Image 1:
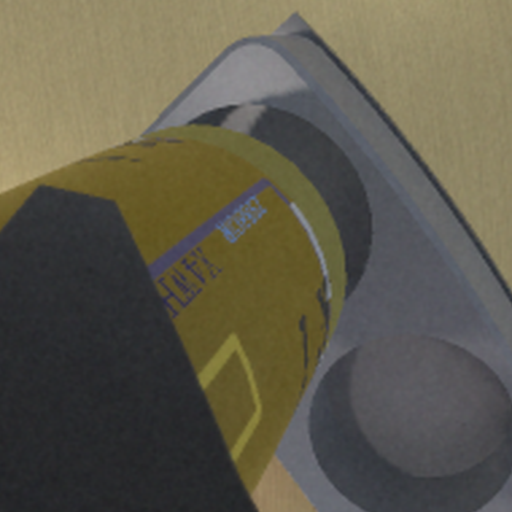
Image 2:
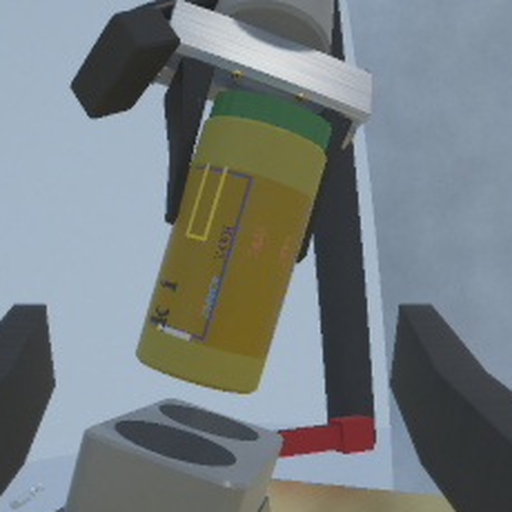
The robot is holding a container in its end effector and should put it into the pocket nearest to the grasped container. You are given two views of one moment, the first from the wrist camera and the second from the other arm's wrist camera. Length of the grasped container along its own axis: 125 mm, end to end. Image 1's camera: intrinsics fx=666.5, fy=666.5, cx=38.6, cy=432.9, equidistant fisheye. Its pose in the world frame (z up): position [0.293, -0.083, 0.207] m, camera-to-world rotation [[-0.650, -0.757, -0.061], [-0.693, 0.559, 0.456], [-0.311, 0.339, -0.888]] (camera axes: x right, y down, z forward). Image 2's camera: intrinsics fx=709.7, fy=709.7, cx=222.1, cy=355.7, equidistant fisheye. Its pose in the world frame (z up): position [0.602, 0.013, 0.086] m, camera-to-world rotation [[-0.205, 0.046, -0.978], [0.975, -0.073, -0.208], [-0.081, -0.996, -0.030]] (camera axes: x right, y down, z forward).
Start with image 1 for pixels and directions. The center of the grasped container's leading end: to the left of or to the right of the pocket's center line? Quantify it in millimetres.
0 mm
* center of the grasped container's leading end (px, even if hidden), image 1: [208, 263]
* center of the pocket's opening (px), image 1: [254, 222]
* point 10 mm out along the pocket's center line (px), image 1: [242, 233]
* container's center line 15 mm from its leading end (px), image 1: [180, 288]
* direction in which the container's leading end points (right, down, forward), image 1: [0.54, -0.52, 0.66]
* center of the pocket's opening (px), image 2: [175, 442]
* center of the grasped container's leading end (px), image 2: [195, 374]
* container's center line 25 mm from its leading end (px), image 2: [210, 322]
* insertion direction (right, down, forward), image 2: [-0.29, 0.95, 0.10]
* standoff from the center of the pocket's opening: 33 mm
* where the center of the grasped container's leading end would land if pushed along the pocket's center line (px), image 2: [175, 442]
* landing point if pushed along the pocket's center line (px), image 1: [253, 221]
